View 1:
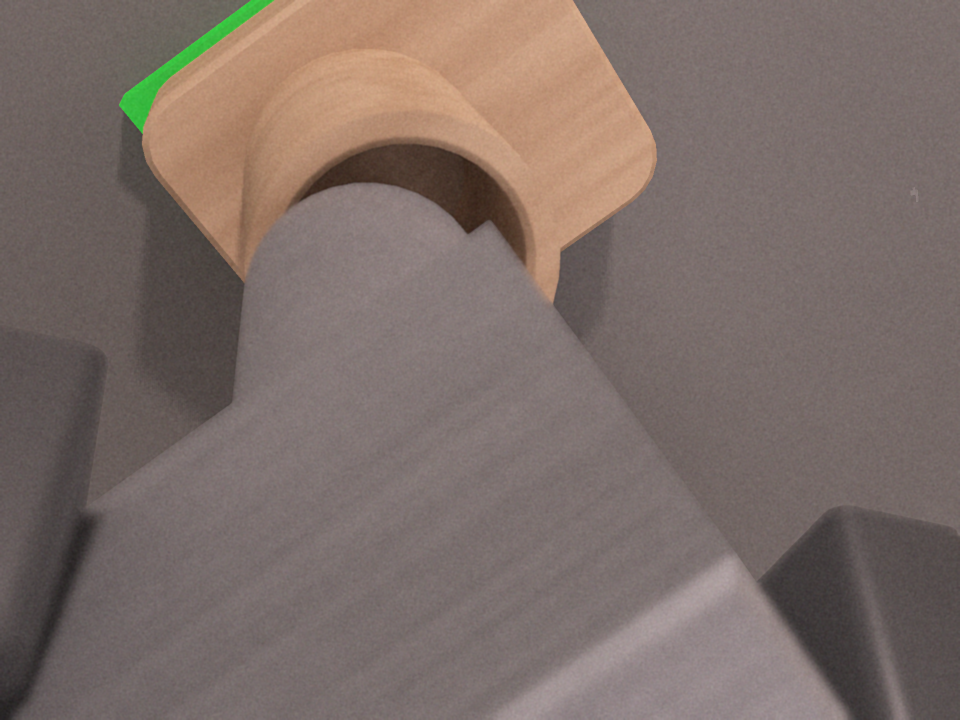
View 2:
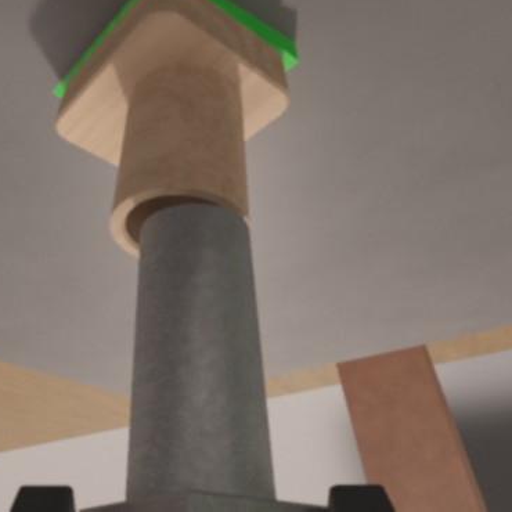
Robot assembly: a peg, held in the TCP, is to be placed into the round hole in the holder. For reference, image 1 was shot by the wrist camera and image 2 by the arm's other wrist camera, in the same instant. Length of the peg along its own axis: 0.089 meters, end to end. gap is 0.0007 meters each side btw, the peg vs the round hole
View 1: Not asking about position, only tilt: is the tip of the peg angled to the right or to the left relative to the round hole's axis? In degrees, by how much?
right, 1°
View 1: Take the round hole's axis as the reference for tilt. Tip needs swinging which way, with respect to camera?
Toward the camera.
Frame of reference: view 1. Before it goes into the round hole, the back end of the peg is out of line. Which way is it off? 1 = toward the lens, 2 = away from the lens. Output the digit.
1
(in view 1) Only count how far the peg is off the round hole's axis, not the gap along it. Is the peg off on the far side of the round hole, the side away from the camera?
Yes
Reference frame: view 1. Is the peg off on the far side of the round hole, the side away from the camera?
Yes
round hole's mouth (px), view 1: [406, 269]
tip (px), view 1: [366, 303]
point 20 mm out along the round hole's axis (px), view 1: [434, 340]
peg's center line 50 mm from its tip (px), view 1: [422, 539]
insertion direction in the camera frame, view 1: [-0.18, -0.39, 0.90]
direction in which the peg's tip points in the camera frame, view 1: [-0.16, -0.34, 0.93]
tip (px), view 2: [194, 234]
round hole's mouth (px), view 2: [179, 230]
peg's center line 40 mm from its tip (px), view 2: [199, 431]
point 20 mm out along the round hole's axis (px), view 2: [175, 311]
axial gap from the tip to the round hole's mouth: 3.2 mm
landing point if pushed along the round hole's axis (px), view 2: [195, 222]
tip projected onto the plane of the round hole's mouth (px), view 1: [363, 292]
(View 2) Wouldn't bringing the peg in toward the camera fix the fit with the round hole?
No
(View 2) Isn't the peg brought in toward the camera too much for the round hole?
Yes
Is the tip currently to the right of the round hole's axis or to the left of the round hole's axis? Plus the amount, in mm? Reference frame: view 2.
right, 3.6 mm
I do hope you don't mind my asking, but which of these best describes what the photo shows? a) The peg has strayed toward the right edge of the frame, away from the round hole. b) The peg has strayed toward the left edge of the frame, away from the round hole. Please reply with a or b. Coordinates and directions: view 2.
a
